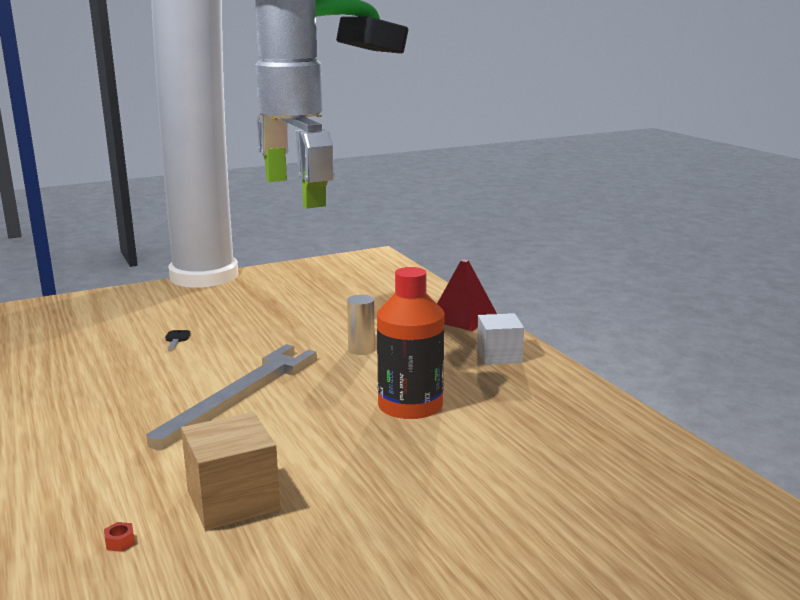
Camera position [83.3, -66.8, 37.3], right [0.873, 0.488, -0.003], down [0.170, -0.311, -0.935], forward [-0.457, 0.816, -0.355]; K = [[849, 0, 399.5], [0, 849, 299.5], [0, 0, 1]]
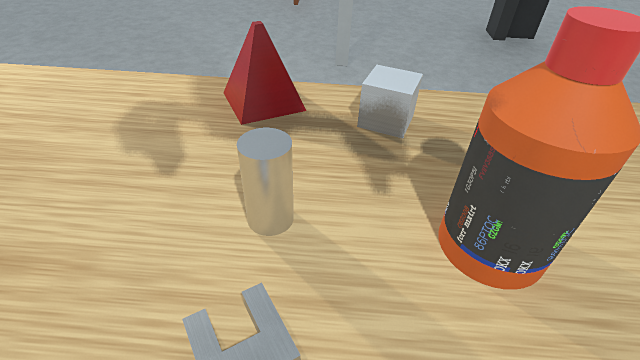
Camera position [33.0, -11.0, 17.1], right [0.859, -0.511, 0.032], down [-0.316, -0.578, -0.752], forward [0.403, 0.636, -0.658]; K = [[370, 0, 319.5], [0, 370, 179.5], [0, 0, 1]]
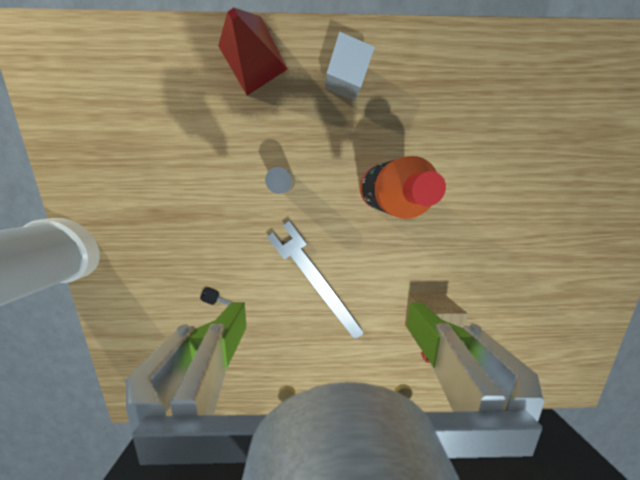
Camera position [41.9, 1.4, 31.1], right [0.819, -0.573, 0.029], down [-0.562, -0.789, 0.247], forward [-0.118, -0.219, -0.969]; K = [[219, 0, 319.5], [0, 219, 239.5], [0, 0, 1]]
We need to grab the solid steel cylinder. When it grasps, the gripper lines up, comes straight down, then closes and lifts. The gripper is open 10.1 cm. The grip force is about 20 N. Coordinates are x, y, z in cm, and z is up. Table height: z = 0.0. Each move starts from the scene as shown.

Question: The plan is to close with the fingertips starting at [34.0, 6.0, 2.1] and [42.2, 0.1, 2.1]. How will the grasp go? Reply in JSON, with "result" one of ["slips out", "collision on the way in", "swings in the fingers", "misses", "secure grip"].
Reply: {"result": "secure grip"}

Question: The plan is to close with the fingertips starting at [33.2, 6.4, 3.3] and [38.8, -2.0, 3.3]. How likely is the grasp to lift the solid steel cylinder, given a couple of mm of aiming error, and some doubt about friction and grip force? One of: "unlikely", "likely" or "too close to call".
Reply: unlikely

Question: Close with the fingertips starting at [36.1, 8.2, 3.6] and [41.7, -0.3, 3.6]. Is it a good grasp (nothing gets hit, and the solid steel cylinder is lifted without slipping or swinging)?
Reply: Yes.

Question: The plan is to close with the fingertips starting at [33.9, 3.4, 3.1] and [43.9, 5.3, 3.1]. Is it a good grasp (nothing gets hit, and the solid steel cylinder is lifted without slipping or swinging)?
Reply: Yes.

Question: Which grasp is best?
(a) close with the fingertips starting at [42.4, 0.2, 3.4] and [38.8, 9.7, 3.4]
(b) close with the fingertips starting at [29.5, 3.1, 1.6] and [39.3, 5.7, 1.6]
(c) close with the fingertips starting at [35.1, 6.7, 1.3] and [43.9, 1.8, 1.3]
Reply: (c)

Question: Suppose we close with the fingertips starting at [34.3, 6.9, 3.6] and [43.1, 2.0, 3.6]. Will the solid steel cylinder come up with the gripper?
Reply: Yes
